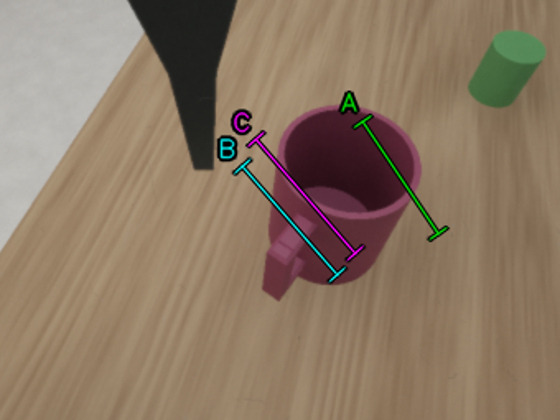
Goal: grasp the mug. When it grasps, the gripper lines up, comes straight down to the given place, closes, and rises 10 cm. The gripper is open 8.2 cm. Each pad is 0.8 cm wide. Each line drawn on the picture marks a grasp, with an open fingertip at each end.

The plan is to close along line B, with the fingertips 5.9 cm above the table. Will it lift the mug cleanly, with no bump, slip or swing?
Yes
